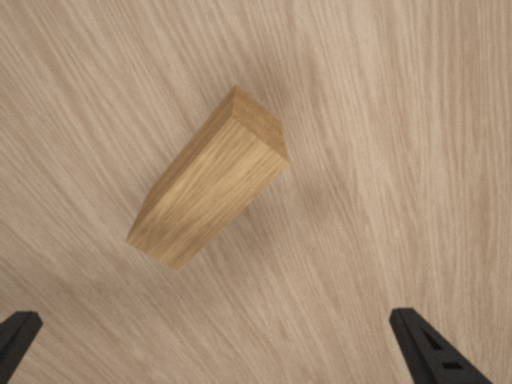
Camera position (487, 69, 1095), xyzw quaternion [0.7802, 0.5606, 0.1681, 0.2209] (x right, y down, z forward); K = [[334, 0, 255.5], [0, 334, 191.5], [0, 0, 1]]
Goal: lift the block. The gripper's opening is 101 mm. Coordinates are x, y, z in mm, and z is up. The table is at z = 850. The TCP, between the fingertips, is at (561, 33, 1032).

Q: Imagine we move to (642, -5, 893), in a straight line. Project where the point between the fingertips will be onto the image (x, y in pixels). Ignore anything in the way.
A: (224, 238)

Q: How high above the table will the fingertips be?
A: 43 mm

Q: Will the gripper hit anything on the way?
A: Yes
